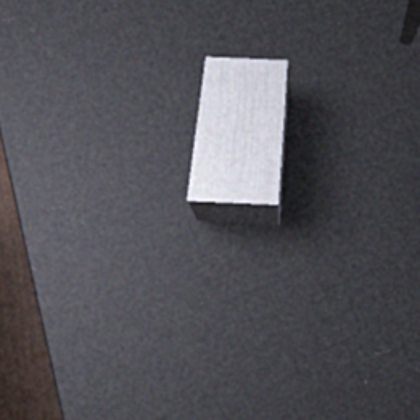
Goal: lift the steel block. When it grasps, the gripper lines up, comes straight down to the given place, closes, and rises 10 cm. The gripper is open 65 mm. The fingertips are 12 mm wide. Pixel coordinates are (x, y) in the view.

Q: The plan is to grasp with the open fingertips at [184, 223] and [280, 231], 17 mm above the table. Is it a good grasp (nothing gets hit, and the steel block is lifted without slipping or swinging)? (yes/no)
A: no
